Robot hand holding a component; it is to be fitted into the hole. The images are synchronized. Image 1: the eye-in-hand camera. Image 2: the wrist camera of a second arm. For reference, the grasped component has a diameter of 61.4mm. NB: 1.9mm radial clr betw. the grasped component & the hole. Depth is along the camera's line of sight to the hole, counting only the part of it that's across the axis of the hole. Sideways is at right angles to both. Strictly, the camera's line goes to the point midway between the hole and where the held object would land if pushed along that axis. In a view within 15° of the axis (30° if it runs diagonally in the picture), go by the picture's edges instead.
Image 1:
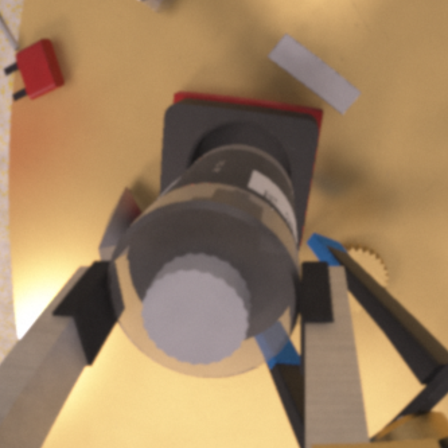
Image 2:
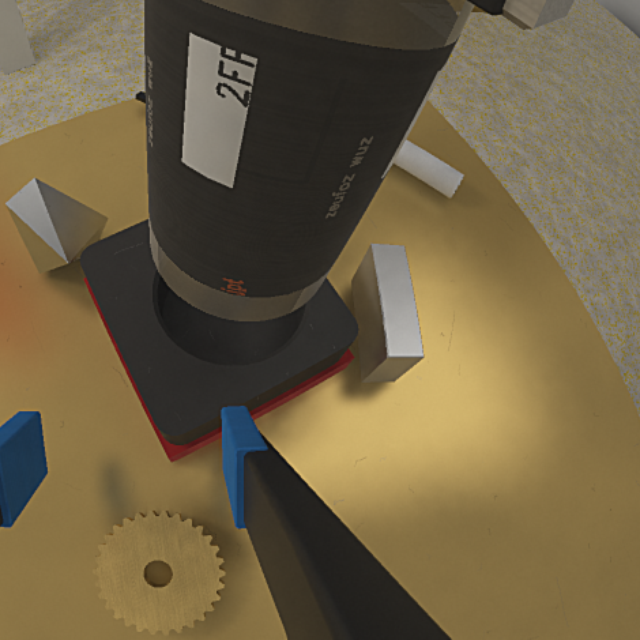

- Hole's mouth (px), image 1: [239, 173]
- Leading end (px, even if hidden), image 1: [237, 200]
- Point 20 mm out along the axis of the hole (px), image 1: [234, 183]
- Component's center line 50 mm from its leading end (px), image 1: [226, 228]
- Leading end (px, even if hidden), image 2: [241, 241]
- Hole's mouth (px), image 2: [232, 289]
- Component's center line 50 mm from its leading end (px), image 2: [269, 131]
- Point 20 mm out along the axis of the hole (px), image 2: [234, 265]
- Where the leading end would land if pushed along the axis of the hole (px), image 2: [235, 299]
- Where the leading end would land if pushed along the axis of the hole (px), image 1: [247, 176]
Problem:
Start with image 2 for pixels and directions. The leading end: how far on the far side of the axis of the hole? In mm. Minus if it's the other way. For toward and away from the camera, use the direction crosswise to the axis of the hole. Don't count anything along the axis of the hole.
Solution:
-5.0
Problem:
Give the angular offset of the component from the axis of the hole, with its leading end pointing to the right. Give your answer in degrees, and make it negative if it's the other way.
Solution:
-5
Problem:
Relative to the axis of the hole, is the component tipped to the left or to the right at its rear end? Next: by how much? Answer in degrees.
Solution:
Right, 5°
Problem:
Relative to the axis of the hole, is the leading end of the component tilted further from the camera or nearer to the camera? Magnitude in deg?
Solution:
Nearer, 1°
